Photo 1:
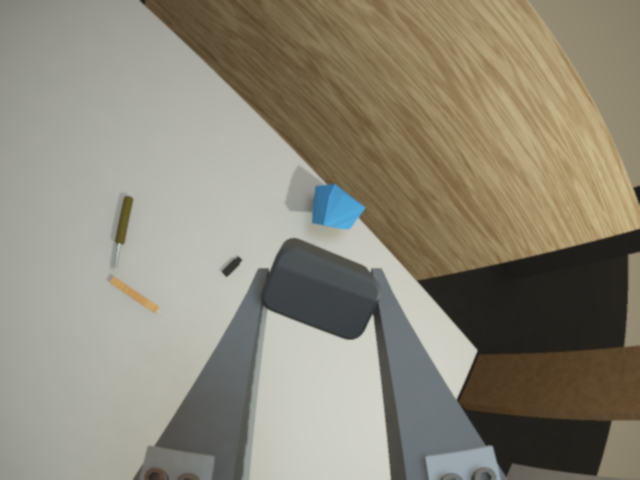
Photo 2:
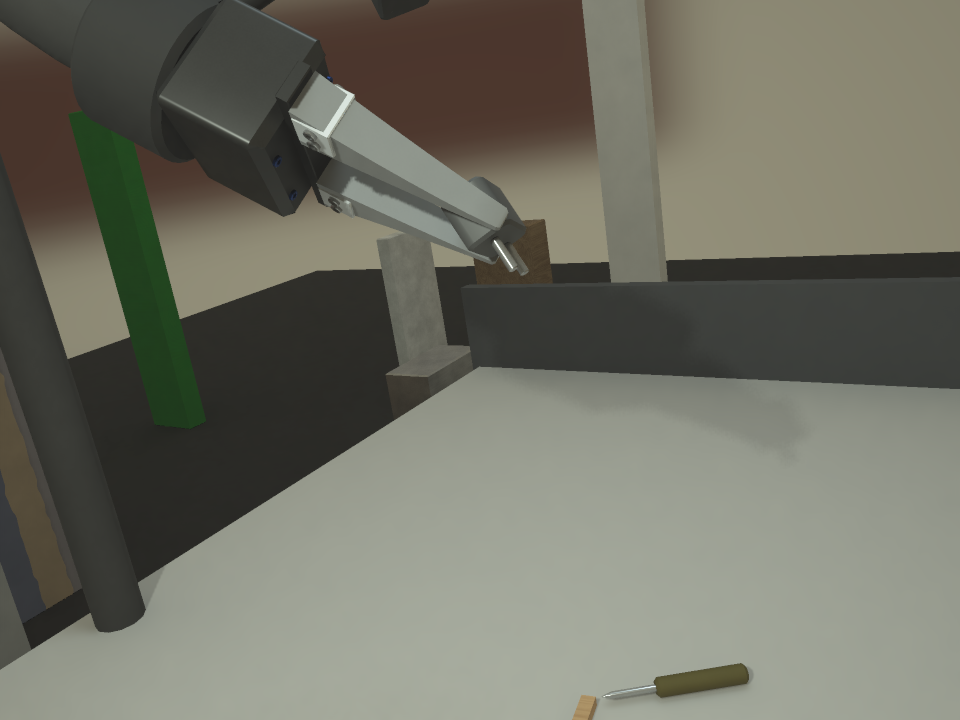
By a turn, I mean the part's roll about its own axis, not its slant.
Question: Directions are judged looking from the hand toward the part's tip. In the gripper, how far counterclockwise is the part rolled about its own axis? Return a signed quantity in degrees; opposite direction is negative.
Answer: -23
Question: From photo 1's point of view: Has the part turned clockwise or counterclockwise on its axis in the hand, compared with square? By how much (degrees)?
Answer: 23° clockwise
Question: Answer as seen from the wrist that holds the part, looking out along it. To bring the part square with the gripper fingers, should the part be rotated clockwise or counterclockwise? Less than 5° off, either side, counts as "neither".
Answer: Counterclockwise
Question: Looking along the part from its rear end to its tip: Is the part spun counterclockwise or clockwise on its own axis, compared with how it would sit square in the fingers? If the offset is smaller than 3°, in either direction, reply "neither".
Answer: Clockwise
